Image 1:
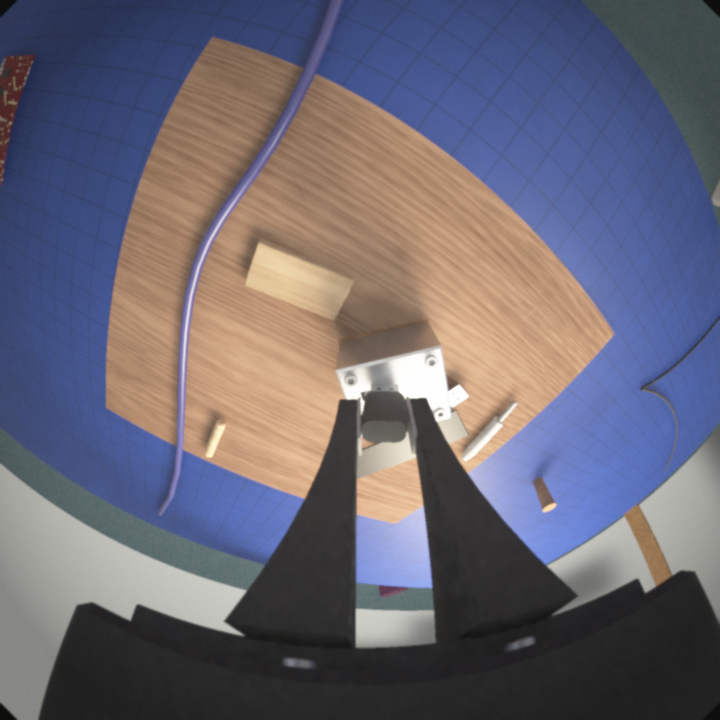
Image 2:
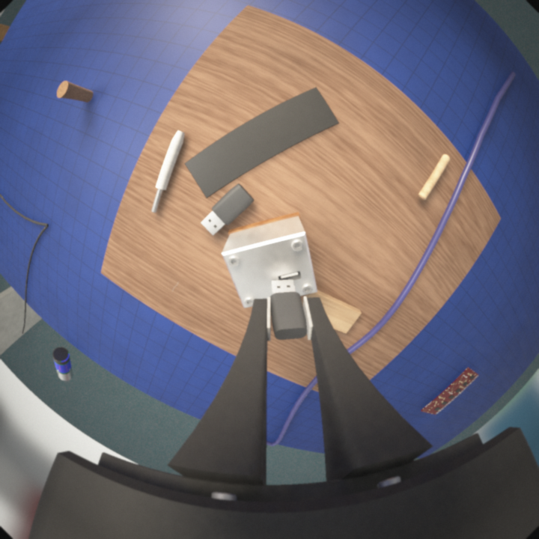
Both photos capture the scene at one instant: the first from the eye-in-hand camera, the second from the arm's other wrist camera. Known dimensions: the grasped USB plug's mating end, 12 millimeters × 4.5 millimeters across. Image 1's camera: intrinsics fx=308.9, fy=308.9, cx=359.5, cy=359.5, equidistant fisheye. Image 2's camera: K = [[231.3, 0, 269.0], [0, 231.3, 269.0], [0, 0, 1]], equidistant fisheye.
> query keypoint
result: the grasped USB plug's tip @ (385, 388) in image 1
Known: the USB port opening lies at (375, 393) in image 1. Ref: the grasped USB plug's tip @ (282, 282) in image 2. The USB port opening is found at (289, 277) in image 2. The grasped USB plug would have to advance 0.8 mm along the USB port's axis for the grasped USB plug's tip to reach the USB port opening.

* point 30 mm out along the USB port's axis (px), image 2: (294, 311)
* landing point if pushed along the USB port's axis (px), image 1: (384, 387)
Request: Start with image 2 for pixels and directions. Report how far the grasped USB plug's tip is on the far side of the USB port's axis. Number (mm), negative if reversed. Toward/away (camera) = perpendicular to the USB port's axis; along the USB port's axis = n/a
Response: 2.6
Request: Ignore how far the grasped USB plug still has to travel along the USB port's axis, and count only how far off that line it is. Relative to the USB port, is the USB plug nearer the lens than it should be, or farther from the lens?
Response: Farther
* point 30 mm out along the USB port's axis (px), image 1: (377, 439)
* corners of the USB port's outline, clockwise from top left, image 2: (277, 276), (299, 270), (301, 278), (280, 283)
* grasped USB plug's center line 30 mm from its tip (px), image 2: (289, 324)
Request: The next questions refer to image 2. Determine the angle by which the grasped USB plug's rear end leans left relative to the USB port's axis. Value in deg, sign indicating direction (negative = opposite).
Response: -3
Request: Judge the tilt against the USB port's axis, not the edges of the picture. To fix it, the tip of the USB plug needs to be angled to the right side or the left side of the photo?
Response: It needs to be angled to the right side.
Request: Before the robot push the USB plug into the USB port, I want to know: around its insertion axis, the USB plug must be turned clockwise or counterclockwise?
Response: Counterclockwise
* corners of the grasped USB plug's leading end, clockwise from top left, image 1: (371, 383), (399, 383), (398, 393), (371, 393)
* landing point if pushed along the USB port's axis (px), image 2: (282, 282)
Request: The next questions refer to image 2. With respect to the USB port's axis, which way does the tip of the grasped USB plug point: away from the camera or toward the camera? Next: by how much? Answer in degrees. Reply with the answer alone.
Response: toward, 9 degrees
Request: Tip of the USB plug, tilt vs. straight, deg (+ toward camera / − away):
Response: 9°
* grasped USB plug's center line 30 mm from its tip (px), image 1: (384, 423)
